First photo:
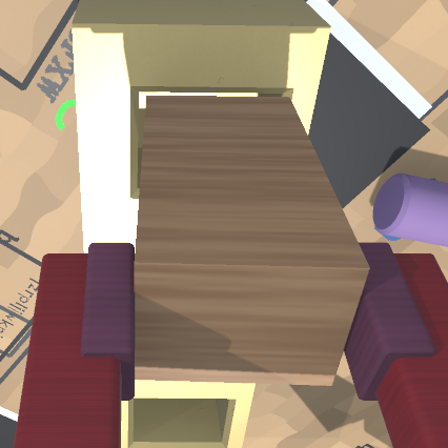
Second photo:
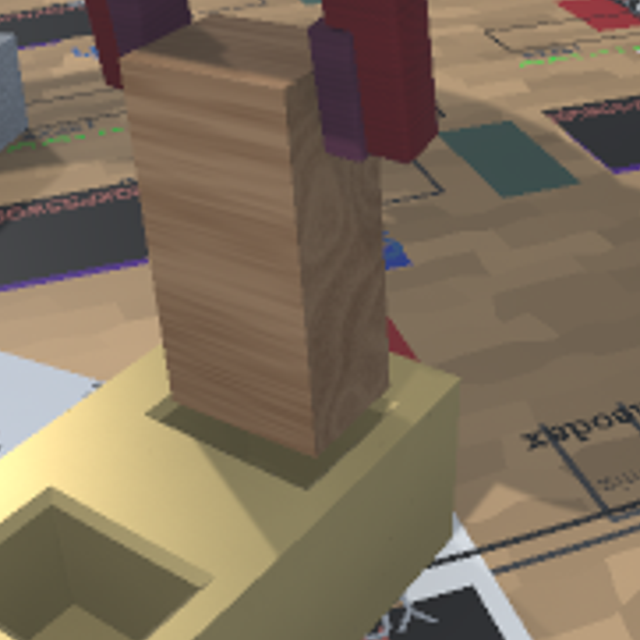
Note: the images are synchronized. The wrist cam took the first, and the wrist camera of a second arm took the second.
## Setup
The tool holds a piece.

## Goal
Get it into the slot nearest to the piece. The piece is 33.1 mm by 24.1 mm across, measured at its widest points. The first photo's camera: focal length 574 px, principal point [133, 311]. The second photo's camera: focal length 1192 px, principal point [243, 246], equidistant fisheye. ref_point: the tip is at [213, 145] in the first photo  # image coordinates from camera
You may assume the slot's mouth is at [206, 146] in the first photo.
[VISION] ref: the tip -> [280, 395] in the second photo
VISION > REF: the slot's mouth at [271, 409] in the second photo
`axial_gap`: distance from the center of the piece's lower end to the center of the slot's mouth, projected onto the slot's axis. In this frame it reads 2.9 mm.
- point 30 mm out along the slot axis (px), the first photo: [220, 206]
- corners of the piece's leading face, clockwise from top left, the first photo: [146, 94], [289, 96], [273, 190], [145, 188]
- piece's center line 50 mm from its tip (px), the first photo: [231, 262]
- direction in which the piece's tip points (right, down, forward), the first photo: [0.04, -0.64, 0.77]
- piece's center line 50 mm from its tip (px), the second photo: [255, 149]
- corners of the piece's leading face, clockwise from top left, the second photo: [172, 401], [250, 339], [390, 387], [316, 458]
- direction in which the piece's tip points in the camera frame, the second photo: [0.10, 0.87, 0.48]
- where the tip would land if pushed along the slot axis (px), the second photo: [281, 407]
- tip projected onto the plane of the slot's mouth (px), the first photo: [211, 140]
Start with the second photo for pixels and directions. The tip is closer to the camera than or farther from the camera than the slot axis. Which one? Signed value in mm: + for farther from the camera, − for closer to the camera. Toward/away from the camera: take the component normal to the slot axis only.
0.6
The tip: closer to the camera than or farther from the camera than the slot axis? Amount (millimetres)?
farther, 0.6 mm
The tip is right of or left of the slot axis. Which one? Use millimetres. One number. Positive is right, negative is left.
2.0
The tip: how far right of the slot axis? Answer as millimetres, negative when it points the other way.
2.0
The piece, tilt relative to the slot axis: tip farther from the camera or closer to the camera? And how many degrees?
closer, 1 degree
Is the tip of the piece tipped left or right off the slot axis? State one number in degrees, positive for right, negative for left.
2
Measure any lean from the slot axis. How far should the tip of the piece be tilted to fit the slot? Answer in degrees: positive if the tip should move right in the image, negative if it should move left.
-2°
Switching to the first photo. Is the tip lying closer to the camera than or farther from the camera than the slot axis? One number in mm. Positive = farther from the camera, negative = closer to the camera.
-1.2
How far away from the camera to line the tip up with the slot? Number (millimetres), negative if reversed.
1.2
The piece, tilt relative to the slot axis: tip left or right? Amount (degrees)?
right, 2 degrees
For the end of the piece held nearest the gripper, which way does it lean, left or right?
left
